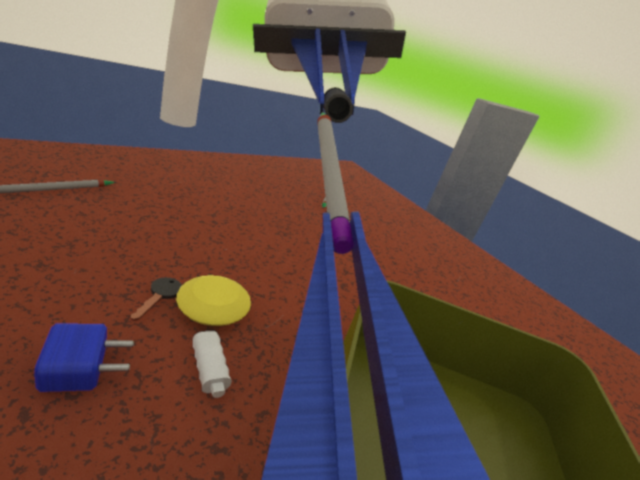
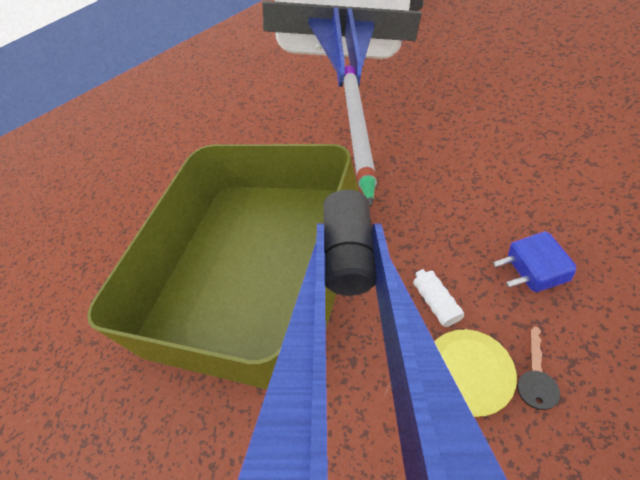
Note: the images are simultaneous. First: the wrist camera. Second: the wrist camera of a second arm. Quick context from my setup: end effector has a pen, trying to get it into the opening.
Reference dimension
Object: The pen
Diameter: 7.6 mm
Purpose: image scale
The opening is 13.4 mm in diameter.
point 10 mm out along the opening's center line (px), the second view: (345, 185)
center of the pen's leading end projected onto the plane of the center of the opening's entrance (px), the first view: (322, 112)
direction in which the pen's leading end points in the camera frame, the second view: [0.01, 0.70, -0.71]
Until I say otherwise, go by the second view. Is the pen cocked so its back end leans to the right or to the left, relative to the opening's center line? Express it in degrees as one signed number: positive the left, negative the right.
+2
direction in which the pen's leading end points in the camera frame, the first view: [-0.05, -0.60, 0.80]
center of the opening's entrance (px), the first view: (338, 108)
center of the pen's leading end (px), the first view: (322, 112)
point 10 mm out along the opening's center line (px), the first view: (340, 111)
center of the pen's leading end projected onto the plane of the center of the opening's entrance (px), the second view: (371, 208)
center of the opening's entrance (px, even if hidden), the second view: (346, 204)
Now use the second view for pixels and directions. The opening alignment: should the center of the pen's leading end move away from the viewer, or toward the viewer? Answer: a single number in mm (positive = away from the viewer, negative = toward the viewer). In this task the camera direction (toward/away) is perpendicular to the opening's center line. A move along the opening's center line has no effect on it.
-3.5
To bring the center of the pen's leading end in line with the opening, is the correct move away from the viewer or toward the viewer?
toward
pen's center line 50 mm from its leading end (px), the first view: (327, 147)
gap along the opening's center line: 1.6 mm
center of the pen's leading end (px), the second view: (371, 205)
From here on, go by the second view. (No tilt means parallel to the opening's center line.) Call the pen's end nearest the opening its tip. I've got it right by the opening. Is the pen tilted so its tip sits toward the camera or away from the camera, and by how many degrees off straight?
Tip toward the camera, 9°
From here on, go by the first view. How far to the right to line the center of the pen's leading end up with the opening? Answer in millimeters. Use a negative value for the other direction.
+9.7
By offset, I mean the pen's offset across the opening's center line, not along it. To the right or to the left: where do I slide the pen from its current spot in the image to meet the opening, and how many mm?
To the right, 9.7 mm
